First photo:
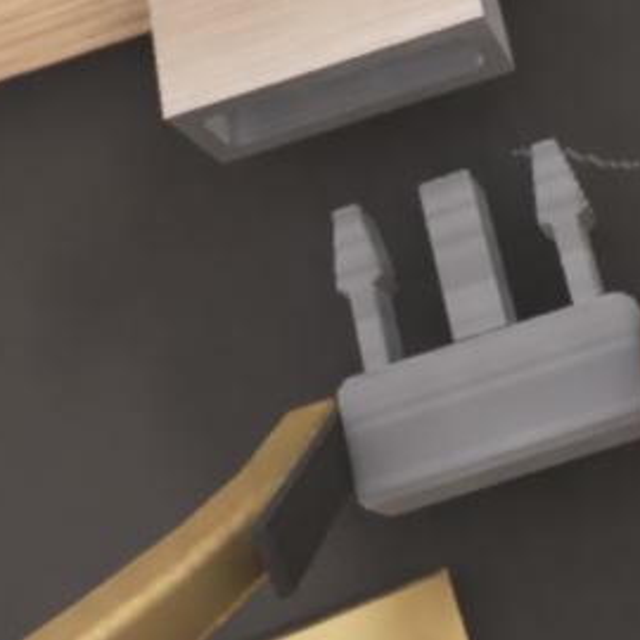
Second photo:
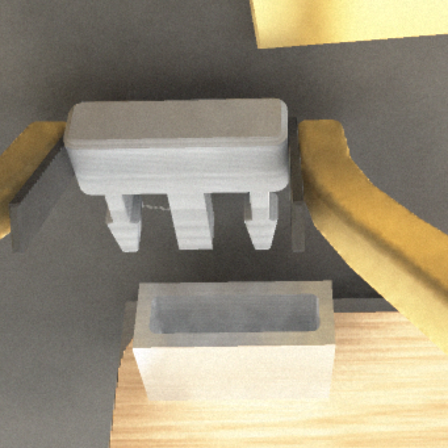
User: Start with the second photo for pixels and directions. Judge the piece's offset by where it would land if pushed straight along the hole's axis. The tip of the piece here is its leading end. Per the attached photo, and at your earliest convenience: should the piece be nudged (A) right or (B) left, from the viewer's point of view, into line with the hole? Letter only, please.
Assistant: A
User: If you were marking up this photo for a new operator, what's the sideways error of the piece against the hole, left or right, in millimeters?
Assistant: Left, 5.3 mm
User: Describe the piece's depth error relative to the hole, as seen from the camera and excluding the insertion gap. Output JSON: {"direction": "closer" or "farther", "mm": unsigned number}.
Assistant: {"direction": "farther", "mm": 11.8}
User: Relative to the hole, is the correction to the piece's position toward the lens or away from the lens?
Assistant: Toward the lens
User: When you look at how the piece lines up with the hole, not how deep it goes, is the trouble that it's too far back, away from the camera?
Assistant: Yes
